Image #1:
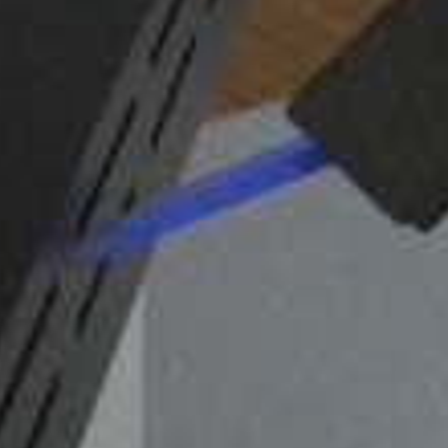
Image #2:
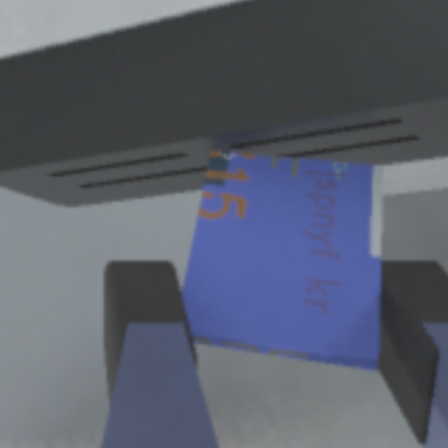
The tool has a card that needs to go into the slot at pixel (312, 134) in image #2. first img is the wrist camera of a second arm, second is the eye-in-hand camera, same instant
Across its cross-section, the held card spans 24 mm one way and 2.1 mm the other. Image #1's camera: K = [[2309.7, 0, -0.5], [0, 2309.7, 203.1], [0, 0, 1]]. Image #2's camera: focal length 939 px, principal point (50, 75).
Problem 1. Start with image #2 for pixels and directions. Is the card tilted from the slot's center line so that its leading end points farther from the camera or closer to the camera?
Farther

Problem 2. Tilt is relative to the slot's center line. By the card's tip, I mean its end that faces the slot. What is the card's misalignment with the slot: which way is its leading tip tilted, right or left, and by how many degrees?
Right, 8 degrees

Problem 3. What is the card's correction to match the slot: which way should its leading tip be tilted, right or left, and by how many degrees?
Left, 8 degrees

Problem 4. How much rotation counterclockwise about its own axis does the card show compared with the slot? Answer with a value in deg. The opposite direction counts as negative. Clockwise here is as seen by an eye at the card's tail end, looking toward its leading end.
-21

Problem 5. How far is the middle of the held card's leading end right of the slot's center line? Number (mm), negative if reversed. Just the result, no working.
-3

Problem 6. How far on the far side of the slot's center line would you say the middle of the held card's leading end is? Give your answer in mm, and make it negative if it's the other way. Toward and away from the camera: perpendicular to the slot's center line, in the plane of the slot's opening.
5

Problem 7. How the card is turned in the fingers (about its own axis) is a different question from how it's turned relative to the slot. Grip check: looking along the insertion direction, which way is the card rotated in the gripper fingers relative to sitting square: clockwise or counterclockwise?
Counterclockwise

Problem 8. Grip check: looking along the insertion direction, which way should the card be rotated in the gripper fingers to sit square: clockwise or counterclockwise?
Clockwise

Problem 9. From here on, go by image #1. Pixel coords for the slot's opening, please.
(108, 165)

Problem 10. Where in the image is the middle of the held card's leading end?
(126, 227)

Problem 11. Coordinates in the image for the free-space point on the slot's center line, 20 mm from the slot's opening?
(330, 191)

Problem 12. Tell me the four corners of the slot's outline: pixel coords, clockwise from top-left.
(136, 88), (135, 111), (77, 248), (77, 224)

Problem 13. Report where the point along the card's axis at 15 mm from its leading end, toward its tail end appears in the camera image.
(272, 166)

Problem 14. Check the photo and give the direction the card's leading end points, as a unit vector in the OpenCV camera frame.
[-0.82, 0.35, 0.46]

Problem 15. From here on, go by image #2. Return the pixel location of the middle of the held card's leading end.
(294, 161)

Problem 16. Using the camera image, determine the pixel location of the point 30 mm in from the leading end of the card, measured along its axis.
(274, 337)

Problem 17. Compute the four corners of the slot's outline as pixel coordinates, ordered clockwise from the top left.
(227, 145), (399, 118), (403, 122), (233, 149)

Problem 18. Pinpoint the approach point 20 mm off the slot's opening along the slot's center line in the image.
(326, 278)

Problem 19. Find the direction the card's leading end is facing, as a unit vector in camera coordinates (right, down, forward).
[0.27, -0.65, 0.71]

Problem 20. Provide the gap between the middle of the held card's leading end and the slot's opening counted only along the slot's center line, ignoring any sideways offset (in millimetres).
3 mm

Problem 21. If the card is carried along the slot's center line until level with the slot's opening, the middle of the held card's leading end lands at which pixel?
(293, 144)

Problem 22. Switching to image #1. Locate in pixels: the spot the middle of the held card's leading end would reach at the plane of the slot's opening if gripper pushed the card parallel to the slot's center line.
(98, 223)
